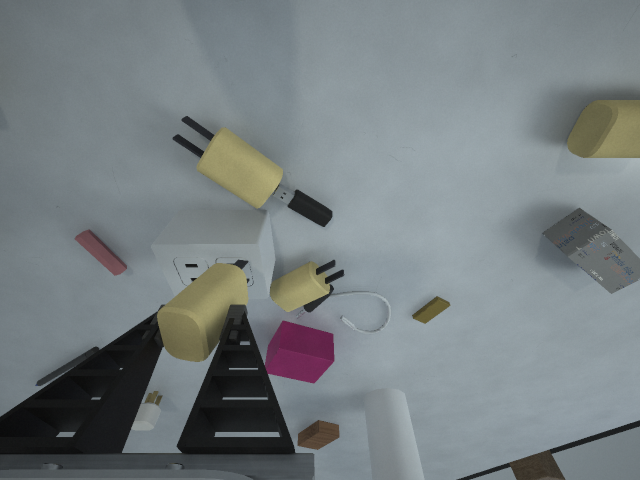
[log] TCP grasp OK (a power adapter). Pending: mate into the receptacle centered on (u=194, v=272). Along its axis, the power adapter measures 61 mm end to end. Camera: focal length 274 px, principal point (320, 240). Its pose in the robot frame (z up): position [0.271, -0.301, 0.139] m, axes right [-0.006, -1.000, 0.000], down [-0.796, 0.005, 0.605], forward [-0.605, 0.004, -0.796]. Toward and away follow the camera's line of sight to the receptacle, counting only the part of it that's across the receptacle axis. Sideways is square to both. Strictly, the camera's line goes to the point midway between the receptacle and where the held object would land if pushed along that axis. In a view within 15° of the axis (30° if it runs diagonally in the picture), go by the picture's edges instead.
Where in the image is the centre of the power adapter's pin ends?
(244, 269)
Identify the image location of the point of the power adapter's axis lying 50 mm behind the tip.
(196, 321)
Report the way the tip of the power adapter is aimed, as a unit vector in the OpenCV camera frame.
[0.19, -0.38, 0.91]
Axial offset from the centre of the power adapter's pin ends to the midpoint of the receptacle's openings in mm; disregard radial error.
4.7 mm
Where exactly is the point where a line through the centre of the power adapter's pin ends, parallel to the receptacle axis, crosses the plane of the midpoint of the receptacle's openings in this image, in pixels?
(245, 264)
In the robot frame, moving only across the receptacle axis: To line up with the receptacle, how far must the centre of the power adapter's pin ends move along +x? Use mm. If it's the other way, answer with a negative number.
-6.8
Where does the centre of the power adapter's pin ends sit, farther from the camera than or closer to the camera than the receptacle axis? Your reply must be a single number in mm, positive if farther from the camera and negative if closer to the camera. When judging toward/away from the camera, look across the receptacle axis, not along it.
-22.6
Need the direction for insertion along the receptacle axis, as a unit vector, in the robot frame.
[0.00, 0.00, -1.00]
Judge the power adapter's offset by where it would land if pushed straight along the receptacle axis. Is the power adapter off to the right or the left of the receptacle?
It's off to the right.
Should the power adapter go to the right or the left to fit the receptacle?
It should go to the left.
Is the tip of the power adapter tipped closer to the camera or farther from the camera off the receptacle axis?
Farther
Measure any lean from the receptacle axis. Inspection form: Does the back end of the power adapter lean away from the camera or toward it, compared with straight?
The back end leans 8° toward the camera.
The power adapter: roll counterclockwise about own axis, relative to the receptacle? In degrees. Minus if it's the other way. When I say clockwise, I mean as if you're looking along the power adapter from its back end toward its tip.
0
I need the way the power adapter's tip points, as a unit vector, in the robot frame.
[-0.25, -0.19, -0.95]
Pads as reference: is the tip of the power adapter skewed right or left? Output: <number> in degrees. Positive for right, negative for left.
11
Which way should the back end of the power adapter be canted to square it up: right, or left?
It should be canted right.
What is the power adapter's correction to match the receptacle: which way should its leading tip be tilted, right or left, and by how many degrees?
Left, 17 degrees
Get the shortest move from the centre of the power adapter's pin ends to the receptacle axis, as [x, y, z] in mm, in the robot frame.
[-6.8, 35.1, 0.0]
